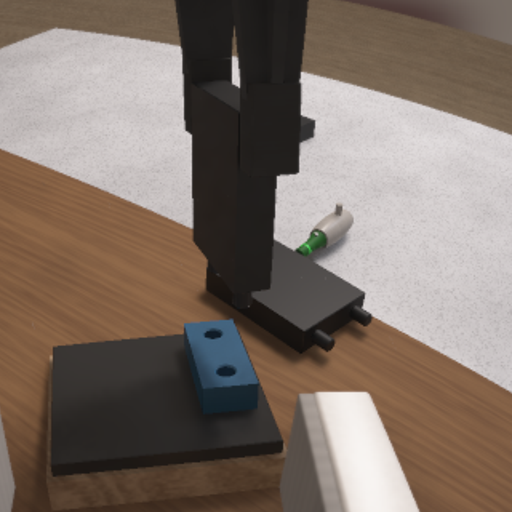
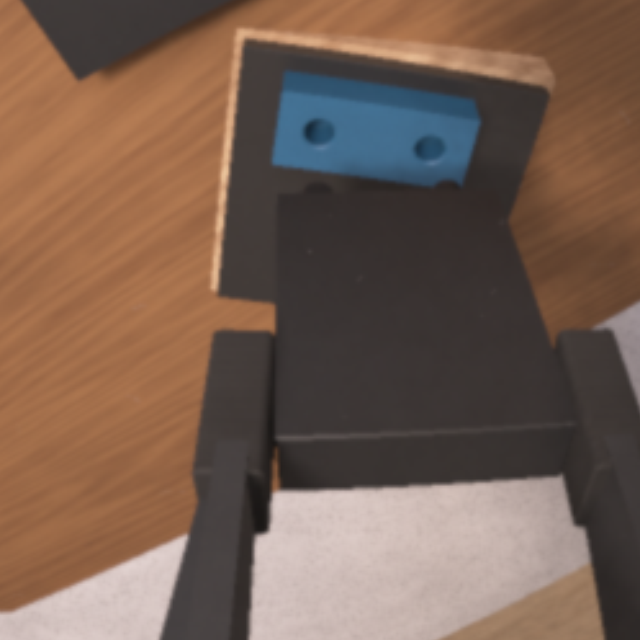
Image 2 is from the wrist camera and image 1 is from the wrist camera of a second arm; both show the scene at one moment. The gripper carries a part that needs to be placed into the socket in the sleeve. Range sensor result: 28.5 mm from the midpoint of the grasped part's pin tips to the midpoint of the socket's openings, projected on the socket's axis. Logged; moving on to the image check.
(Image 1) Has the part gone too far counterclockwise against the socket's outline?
Yes
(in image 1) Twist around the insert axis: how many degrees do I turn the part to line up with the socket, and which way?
9°, clockwise
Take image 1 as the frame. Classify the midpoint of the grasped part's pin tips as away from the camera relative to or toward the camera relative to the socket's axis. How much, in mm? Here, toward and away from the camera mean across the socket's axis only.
1.0 mm away
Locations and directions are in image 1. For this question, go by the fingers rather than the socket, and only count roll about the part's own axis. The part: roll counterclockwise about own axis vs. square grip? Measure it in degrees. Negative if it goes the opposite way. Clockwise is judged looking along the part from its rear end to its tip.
0
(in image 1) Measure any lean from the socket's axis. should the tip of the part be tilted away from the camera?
no
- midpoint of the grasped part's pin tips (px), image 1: (228, 286)
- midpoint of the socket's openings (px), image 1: (218, 351)
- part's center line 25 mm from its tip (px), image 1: (230, 226)
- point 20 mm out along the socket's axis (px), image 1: (219, 307)
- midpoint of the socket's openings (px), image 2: (375, 142)
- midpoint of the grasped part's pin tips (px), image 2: (382, 191)
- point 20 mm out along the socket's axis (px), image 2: (378, 184)
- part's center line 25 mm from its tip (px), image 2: (394, 261)
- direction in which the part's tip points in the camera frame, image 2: [-0.05, -0.64, 0.77]
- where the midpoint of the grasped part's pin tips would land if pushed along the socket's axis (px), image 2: (376, 129)
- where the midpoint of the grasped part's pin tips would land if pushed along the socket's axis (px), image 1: (227, 350)
